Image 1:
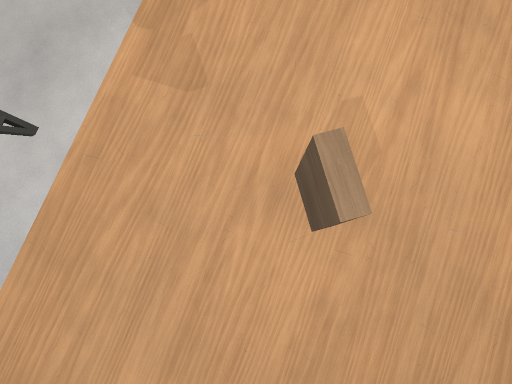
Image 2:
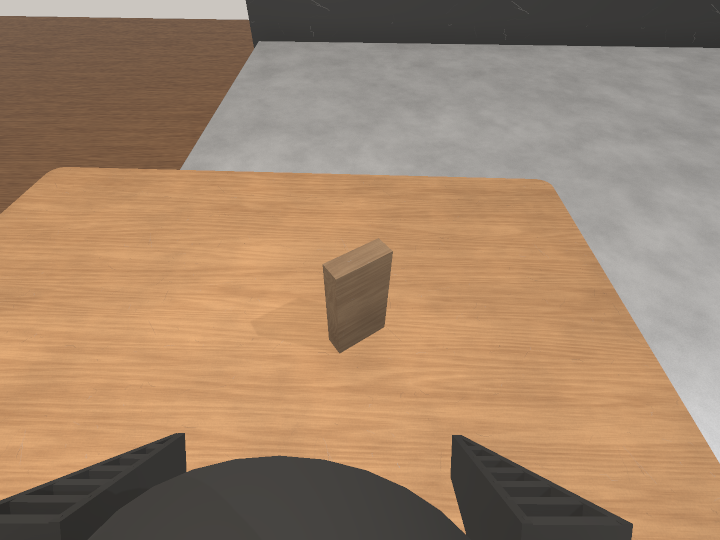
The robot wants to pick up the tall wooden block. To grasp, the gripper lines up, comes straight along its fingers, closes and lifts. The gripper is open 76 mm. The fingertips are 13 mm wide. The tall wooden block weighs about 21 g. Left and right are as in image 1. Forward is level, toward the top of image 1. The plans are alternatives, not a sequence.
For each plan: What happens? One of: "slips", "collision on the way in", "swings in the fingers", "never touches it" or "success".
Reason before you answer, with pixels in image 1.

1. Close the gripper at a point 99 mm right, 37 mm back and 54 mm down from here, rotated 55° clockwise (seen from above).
Open fingertips: (260, 189) and (408, 149)
Their height above the table: 42 mm
Way in: clear.
The fingers overlap it by 20 mm from their tips.
Width at the pads: 15 mm
Once gripped, the pads press on it head-on.
Weight: about 21 g
Center of mass: (324, 189)
The pads can hold that.
Answer: success

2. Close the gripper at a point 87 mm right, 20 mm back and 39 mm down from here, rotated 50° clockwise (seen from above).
Open fingertips: (235, 154) and (390, 97)
Their height above the table: 57 mm
Way in: clear.
Between the pads: nothing. They close 5 mm short of it.
Answer: never touches it

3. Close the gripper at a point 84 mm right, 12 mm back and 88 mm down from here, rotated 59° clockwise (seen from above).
Open fingertips: (233, 154) and (357, 129)
Their height above the table: 8 mm
Way in: clear.
Between the pads: nothing. They close 16 mm short of it.
Answer: never touches it

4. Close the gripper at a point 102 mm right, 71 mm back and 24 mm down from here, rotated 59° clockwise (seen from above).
Open fingertips: (267, 255) and (458, 215)
Their height above the table: 72 mm
Way in: clear.
The fingers overlap it by 7 mm from their tips.
Width at the pads: 12 mm
Once gripped, the pads press on it head-on.
Weight: about 21 g
Center of mass: (324, 189)
The pads can hold that.
Answer: success

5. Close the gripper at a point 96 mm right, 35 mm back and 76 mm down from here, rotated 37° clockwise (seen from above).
Open fingertips: (263, 212) and (375, 138)
Their height above the table: 20 mm
Way in: clear.
The fingers overlap it by 20 mm from their tips.
Width at the pads: 17 mm
Once gripped, the pads press on it head-on.
Weight: about 21 g
Center of mass: (324, 189)
The pads can hold that.
Answer: success

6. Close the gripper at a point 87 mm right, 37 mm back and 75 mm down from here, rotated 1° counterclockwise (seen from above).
Open fingertips: (283, 244) and (324, 115)
Their height above the table: 21 mm
Way in: clear.
The fingers overlap it by 12 mm from their tips.
They meet a corner or a slope.
That's too steep for friction to hold.
Answer: slips
